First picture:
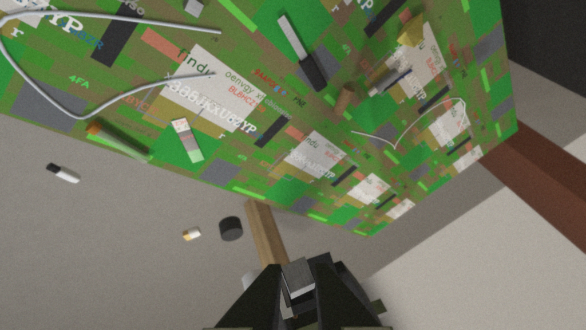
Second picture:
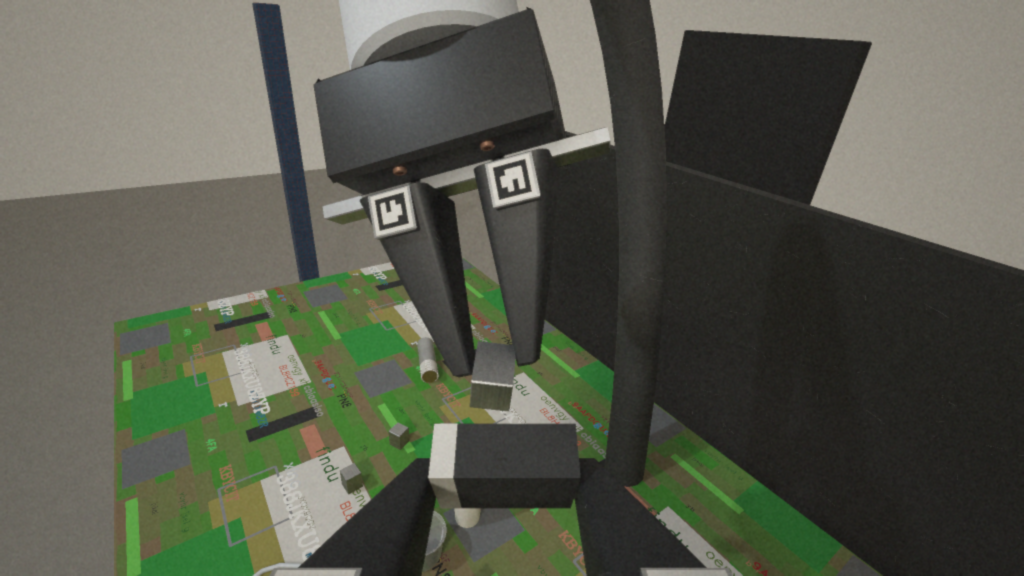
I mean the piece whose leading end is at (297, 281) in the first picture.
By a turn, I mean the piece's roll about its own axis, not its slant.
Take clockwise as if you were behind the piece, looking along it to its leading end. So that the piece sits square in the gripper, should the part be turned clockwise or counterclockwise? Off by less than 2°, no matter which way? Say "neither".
clockwise
